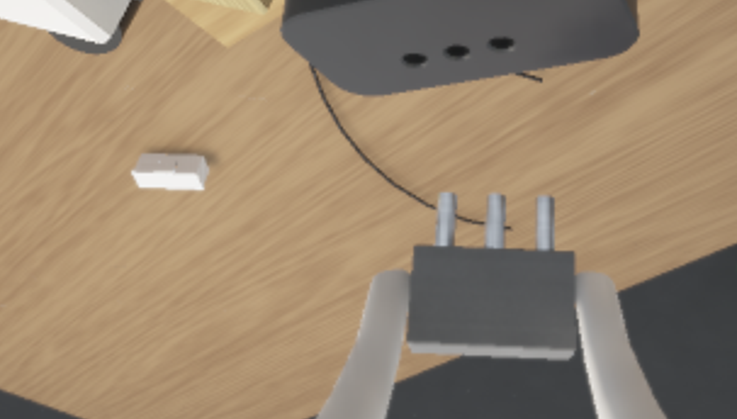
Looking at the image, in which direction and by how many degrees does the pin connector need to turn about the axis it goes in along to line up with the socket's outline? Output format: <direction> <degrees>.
counterclockwise 21
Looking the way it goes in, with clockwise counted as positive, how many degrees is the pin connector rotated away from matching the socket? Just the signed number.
+21
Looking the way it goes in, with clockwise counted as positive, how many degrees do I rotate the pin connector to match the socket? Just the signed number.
-21
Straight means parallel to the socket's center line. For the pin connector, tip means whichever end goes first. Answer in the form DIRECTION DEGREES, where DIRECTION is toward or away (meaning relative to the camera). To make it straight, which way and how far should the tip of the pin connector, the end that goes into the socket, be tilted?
away 2
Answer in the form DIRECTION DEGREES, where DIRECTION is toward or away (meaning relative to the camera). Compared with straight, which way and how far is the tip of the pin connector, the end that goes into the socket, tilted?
toward 2
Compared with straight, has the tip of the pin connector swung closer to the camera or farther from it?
closer
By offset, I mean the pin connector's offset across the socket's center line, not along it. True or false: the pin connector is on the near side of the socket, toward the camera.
False
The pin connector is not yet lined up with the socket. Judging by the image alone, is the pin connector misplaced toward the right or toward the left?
Toward the right
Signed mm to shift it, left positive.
7.2 mm
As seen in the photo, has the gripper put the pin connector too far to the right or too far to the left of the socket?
It has put it too far to the right.
